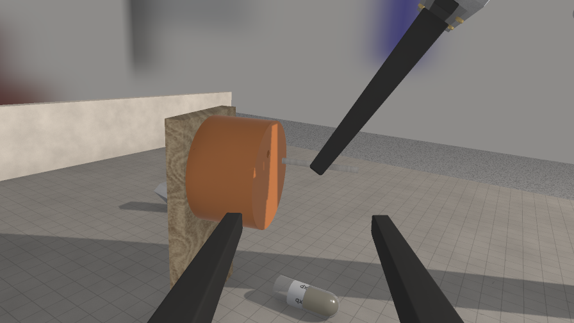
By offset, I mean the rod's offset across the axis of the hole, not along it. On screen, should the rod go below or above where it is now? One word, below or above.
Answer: above
